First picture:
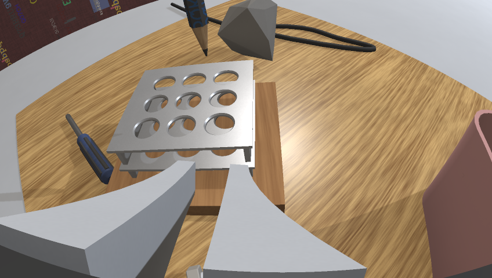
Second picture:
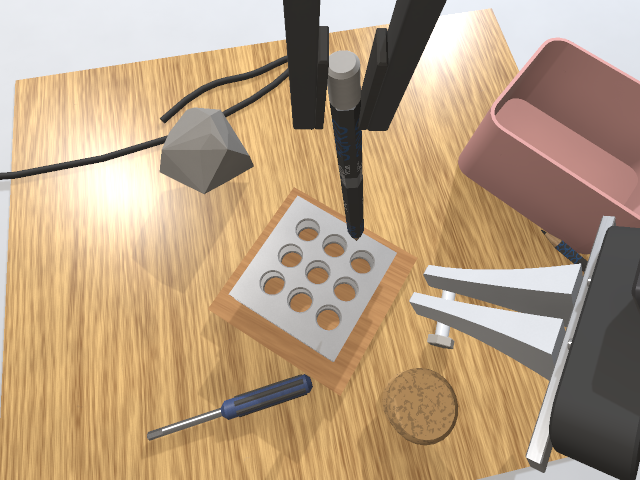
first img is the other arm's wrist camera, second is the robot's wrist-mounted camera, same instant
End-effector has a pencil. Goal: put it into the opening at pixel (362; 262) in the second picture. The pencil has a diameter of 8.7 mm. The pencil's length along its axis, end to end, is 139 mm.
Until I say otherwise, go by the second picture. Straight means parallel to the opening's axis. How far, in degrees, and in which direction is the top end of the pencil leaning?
6° to the left
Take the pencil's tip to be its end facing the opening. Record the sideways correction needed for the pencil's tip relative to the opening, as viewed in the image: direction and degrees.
Left, 6°
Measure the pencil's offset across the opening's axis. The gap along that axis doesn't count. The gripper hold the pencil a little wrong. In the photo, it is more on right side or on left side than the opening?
Left side
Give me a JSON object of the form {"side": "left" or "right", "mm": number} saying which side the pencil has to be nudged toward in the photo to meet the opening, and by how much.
{"side": "right", "mm": 7.5}
